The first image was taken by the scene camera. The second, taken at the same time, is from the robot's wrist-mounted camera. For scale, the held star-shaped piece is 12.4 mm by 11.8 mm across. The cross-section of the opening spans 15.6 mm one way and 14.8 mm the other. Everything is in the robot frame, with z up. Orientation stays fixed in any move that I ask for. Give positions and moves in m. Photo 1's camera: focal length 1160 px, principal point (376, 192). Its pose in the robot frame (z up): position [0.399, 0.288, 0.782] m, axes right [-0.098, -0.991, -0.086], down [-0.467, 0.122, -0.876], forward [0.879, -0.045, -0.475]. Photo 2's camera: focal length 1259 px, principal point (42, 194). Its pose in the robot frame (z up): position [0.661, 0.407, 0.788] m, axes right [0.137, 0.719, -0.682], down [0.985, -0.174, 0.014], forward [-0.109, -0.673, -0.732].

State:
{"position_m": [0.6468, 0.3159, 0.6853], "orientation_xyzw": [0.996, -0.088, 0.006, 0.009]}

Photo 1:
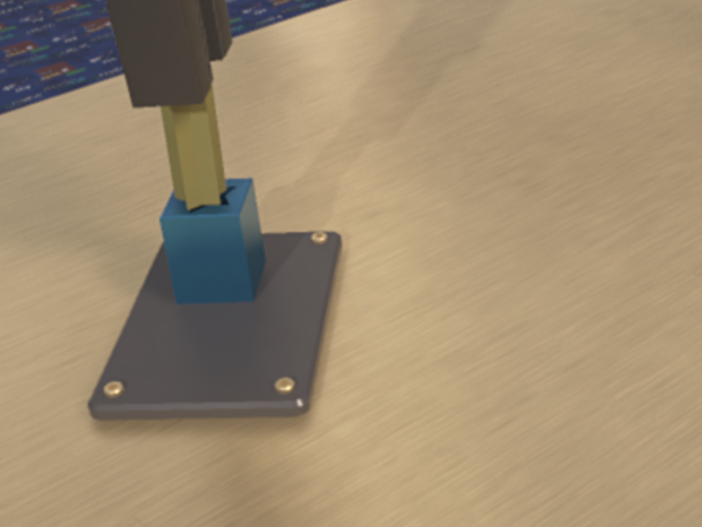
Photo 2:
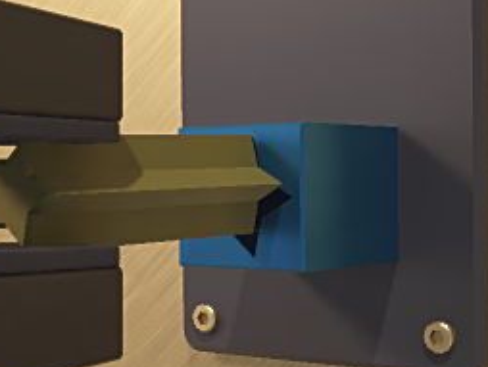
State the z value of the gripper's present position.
0.6853 m

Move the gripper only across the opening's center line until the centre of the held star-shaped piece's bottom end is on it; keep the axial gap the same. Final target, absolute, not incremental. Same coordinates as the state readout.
[0.6483, 0.3148, 0.6853]

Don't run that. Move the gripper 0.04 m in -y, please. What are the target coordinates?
[0.6468, 0.2759, 0.6853]
